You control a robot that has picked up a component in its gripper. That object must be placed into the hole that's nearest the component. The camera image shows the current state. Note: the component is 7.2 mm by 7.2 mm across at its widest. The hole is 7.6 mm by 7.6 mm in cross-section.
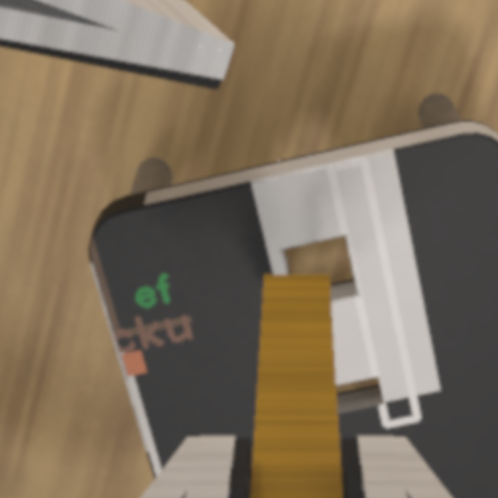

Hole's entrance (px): (320, 273)
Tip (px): (296, 305)
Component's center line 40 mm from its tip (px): (296, 469)
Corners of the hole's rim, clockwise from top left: (282, 250), (345, 236), (358, 295), (296, 309)
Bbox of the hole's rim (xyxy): [282, 236, 358, 309]
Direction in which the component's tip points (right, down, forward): [0.00, -0.44, 0.90]
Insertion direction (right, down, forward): [-0.02, -0.43, 0.90]
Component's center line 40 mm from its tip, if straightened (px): (307, 467)
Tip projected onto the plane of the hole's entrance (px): (294, 269)
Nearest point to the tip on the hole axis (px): (324, 308)

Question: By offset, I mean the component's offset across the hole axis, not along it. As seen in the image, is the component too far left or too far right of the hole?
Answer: Too far left

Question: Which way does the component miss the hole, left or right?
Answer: left

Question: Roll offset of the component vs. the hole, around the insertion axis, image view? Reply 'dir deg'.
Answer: cw 13

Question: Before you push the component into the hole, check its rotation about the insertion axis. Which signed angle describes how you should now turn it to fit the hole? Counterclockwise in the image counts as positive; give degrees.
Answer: +13°

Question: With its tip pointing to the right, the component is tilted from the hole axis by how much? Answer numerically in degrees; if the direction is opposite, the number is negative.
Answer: 1

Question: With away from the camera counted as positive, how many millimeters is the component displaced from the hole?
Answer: -0.7 mm

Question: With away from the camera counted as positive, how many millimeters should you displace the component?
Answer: 0.7 mm
